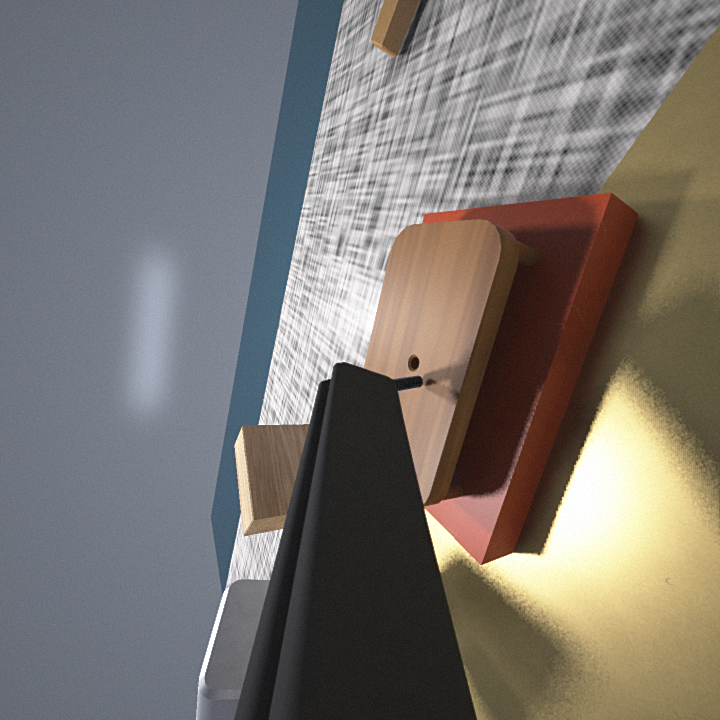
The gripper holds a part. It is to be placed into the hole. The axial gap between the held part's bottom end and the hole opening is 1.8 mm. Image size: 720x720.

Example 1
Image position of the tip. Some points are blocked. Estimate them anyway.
(418, 381)
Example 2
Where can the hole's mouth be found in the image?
(413, 363)
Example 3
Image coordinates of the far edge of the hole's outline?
(409, 362)
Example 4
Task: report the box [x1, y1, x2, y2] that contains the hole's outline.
[409, 356, 417, 369]
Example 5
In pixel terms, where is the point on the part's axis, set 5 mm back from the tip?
(408, 383)
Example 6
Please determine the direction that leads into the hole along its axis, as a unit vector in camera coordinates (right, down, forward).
[0.84, 0.07, 0.54]
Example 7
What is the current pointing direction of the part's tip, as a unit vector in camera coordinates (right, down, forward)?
[0.75, -0.07, 0.66]
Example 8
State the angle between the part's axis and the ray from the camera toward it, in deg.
40°
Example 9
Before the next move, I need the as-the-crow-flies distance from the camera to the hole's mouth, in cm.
11.4 cm
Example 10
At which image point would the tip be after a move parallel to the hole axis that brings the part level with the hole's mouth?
(423, 381)
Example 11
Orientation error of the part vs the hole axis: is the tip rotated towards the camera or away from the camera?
away
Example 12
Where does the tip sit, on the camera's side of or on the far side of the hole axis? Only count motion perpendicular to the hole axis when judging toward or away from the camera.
camera's side
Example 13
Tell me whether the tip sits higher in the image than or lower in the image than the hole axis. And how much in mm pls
lower, 6 mm
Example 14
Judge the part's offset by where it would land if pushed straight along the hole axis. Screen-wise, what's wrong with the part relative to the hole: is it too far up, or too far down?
It's too far down on the screen.
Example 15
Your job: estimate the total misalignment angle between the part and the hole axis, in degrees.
12°
